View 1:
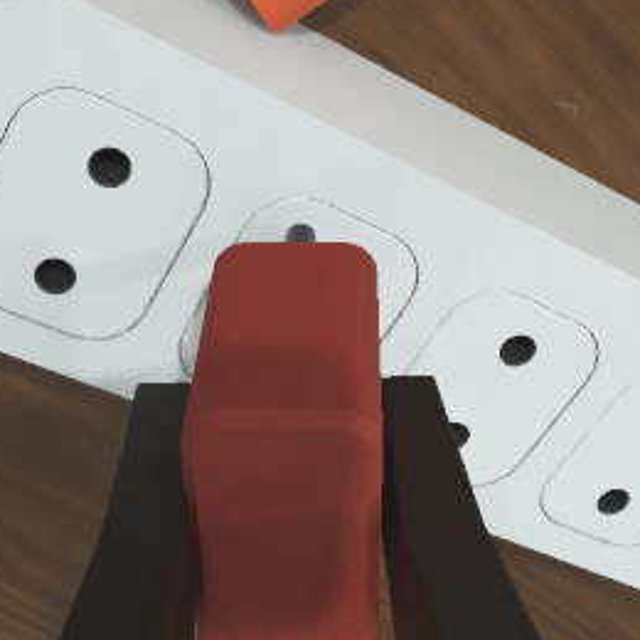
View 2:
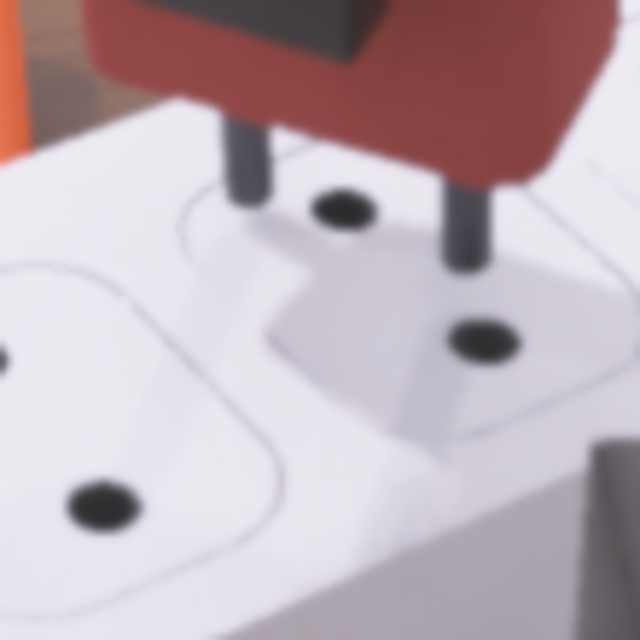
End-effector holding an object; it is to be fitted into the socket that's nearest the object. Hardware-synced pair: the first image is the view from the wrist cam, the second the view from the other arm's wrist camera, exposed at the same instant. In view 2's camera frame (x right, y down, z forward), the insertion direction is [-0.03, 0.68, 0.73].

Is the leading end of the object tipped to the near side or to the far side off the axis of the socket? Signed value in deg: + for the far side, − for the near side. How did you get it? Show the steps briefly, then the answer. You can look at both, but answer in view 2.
If it were straight, the object would be seen about 51° from end-on
It's seen about 43° from end-on
Its rear end leans 51 - 43 = 8° to the near side, so its leading end points to the far side
Answer: 8
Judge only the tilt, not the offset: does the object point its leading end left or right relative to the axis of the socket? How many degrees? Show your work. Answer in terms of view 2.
Leading end at [357, 227]
10 mm back along its center line: [354, 138]
If it were straight, that would be at [366, 127]
The difference has a component of 11.1 px left
At about 12.84 px/mm, that's 11.1 / 12.84 = 0.9 mm
Its rear end leans asin(0.9 / 10) = 5° that way, so its leading end points right
Answer: 5 degrees right
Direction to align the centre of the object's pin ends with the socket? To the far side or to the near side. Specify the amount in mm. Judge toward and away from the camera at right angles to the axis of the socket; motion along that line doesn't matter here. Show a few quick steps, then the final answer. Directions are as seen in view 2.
View 2: leading end at [357, 227], socket at [412, 274]
View 1: leading end at [302, 293], socket at [297, 315]
Let g be the gap along the axis, d the offset away from view 2's camera, and s the offset to the right in view 2
s ≈ -4.8 mm
In view 2 it looks 3.2 mm out along the axis: 0.77 g + 0.64 d + 0.01 s = 3.2
In view 1 it looks 1.3 mm across the axis (right is positive): 0.99 d + 0.16 s = 1.3
Solving: g = 2.5 mm, d = 2.1 mm
Answer: 2.1 mm to the near side
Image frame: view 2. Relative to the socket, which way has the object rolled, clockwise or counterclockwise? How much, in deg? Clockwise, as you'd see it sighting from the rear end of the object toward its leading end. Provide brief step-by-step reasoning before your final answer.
Across its leading end, its midline runs from [227, 188] to [491, 268]
Matched to the socket, that would run from [275, 145] to [443, 314]
So it's rolled about 31° counterclockwise
Answer: 31 degrees counterclockwise
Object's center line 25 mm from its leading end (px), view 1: [295, 387]
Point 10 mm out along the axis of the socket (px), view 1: [306, 351]
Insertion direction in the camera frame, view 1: [-0.12, -0.62, 0.78]
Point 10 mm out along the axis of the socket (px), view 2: [424, 175]
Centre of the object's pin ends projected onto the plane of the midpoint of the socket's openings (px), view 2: [355, 251]
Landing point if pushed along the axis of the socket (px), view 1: [300, 285]
